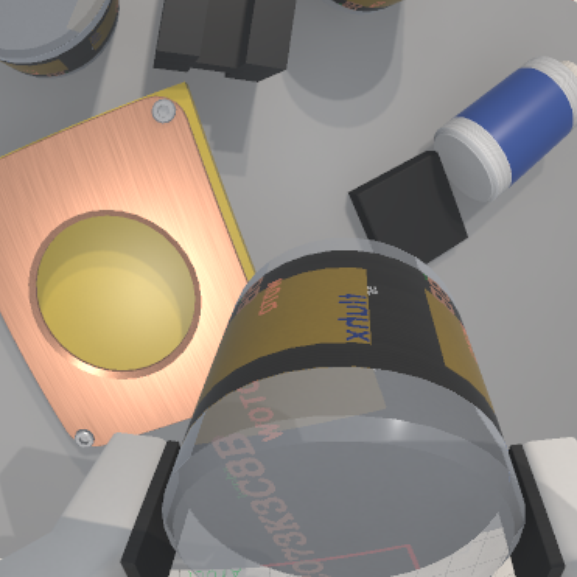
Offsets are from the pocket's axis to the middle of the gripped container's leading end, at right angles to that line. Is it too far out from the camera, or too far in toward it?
Too far in toward the camera, 12 mm.

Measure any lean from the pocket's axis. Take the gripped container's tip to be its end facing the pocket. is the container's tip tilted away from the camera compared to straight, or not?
no

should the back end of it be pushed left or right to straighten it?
right

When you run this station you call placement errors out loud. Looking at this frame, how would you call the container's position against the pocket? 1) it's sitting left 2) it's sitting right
2

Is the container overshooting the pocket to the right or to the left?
right

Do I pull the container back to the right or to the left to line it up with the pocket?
left
